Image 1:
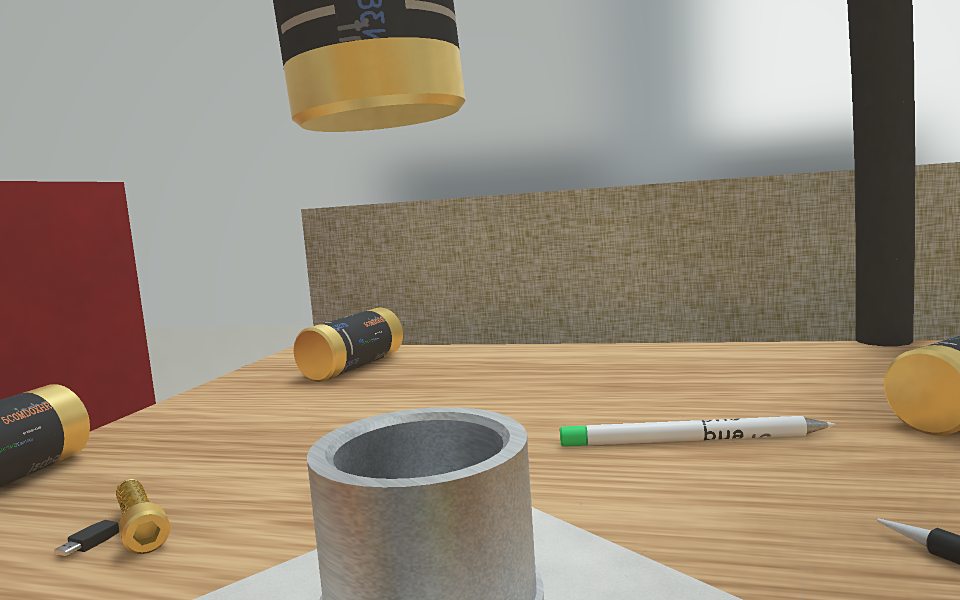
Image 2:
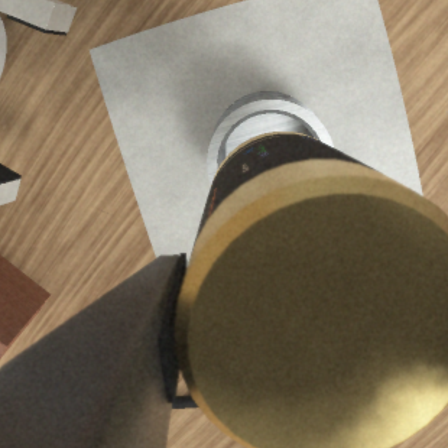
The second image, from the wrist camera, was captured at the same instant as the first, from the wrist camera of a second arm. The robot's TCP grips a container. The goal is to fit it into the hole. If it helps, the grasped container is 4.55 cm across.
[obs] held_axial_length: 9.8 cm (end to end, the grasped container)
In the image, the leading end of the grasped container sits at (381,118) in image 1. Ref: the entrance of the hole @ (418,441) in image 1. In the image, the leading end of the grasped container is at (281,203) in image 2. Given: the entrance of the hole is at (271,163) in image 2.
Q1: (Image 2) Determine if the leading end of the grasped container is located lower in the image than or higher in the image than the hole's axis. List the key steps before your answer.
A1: Leading end at (281,203), hole at (271,163)
Gap along the axis ≈ 89.3 mm
Pushed straight in, it lands at (271,158)
Its miss has a component of 5.3 px toward the top of the picture
Scale that way ≈ 2.06 px/mm
Offset = 5.3 / 2.06 = 2.6 mm
Answer: Higher
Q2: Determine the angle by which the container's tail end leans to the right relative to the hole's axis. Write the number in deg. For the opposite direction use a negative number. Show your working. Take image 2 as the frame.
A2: Leading end at (281,203)
50 mm back along its center line: (300,247)
If it were straight, that would be at (293,257)
The difference has a component of 6.6 px to the right
At about 4.49 px/mm, that's 6.6 / 4.49 = 1.5 mm
Its tail end leans asin(1.5 / 50) = 2° that way, so its leading end points to the left
Answer: 2
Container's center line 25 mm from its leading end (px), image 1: (367,20)
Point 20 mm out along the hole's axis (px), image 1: (412,372)
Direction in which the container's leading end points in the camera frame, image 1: [0.12, 0.98, 0.14]
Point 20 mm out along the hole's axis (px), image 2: (273,171)
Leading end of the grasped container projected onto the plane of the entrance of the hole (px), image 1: (409,442)
